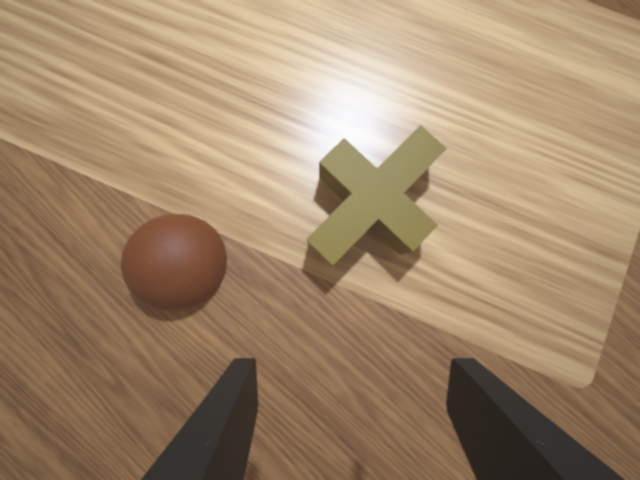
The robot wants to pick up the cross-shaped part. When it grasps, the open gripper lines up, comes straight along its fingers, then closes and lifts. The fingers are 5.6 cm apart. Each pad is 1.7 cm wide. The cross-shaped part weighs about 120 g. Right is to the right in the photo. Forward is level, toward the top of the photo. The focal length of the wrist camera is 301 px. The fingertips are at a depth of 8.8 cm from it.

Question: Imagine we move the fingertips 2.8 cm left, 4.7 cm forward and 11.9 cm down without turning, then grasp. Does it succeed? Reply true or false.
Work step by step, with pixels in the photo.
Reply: Open fingertips: (253, 253) and (333, 253)
Their height above the table: 1.5 cm
Way in: a finger hits the cross-shaped part at (334, 263).
Answer: false

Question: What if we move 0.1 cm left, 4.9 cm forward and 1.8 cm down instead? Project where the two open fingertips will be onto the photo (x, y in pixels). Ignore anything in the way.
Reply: (266, 225) and (417, 226)

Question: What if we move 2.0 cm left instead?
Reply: (188, 382) and (380, 382)
